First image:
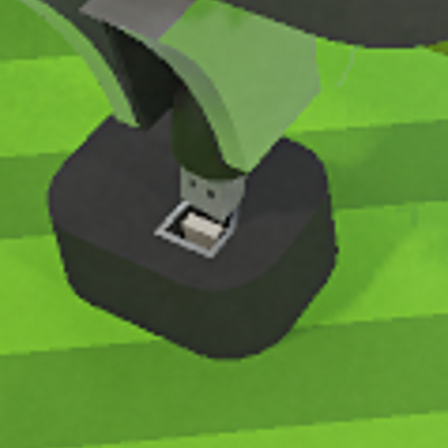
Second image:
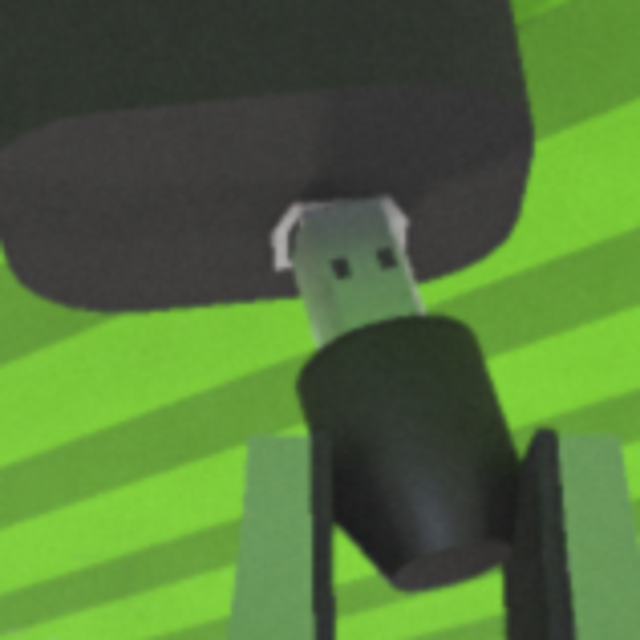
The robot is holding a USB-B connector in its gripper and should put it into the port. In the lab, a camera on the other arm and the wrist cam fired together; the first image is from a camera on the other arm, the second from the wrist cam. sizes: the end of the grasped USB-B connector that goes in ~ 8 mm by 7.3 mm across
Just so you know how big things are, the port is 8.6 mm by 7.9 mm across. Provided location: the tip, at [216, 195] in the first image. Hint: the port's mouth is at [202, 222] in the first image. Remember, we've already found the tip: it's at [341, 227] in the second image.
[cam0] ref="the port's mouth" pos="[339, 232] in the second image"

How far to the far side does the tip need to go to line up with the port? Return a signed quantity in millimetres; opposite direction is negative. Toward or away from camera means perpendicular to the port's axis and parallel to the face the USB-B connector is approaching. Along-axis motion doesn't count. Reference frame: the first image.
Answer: -2.9
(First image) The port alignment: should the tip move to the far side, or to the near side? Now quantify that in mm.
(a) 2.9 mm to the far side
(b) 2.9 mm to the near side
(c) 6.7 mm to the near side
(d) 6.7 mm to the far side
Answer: b
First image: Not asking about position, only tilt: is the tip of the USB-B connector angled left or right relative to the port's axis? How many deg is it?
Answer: Left, 8°
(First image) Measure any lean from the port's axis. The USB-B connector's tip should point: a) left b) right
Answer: b
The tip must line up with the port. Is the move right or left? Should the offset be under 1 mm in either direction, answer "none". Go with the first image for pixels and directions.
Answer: Left
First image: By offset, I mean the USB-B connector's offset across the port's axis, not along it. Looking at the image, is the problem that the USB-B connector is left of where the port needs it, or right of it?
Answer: It's right of it.
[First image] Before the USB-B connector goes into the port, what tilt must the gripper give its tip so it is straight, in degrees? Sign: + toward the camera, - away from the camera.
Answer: +5°
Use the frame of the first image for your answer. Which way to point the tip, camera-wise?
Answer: Toward the camera.
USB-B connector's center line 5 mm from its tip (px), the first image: [216, 175]
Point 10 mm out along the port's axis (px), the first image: [194, 180]
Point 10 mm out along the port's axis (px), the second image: [353, 342]
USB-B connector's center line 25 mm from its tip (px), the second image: [433, 513]
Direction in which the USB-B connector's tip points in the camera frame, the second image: [-0.24, -0.88, 0.42]
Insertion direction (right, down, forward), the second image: [-0.08, -0.92, 0.38]
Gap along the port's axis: 1.9 mm
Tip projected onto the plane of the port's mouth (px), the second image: [339, 206]
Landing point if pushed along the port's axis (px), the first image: [217, 203]
